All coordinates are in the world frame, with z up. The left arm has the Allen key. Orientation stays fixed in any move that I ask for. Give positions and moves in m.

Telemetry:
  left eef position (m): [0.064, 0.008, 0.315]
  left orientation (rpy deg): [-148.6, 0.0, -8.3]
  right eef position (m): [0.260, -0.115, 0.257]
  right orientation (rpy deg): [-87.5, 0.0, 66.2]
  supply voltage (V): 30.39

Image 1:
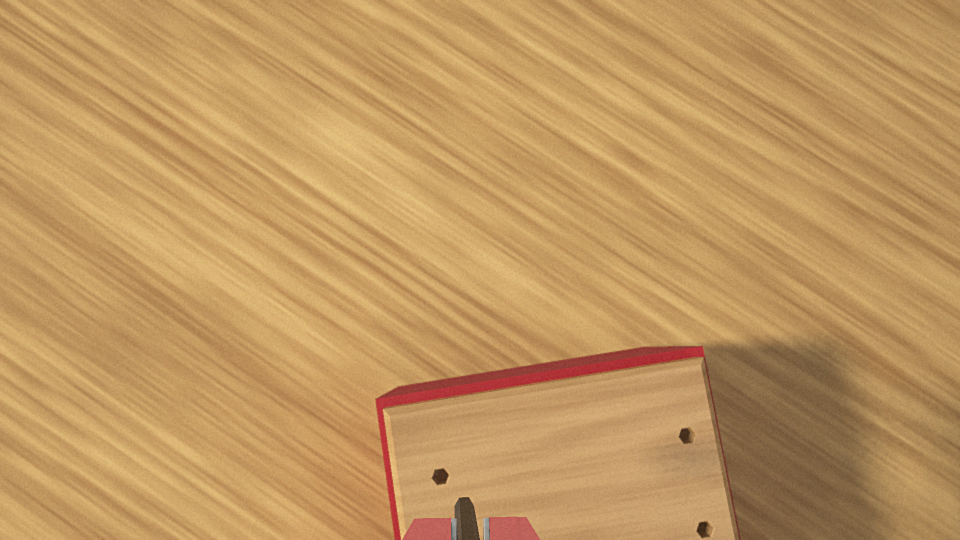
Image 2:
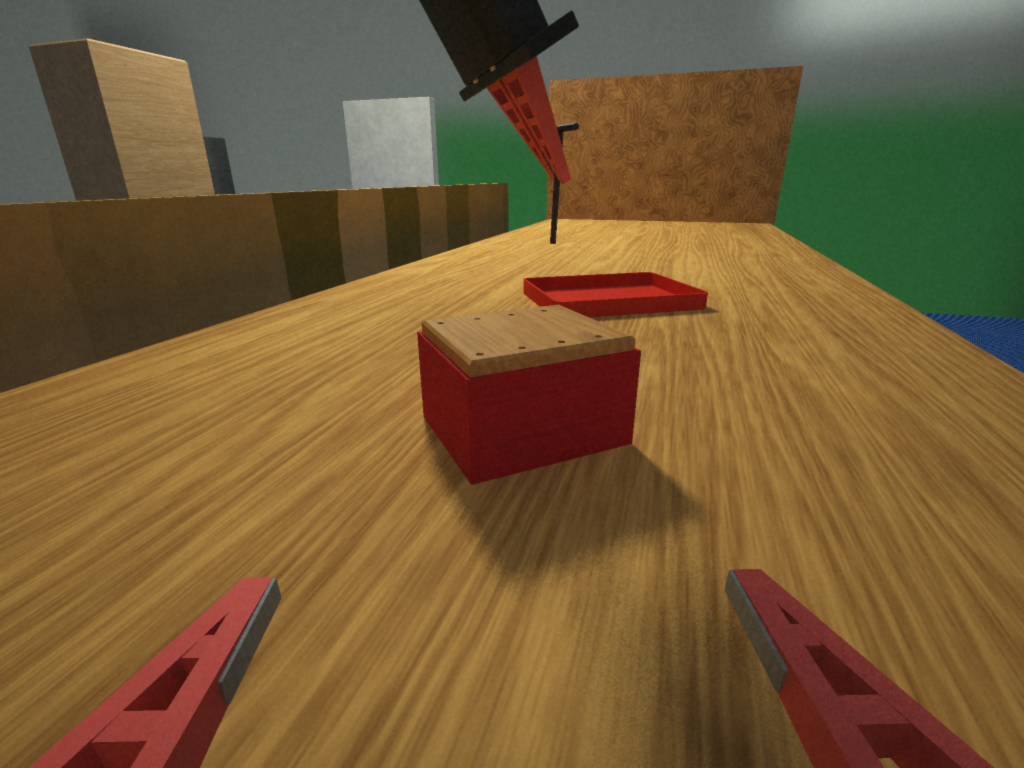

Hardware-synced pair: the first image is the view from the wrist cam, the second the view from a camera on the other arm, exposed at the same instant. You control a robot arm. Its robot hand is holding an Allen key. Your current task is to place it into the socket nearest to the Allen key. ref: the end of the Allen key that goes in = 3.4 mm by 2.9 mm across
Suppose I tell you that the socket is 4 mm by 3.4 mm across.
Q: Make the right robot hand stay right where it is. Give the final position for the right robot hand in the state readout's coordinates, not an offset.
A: [0.260, -0.115, 0.257]
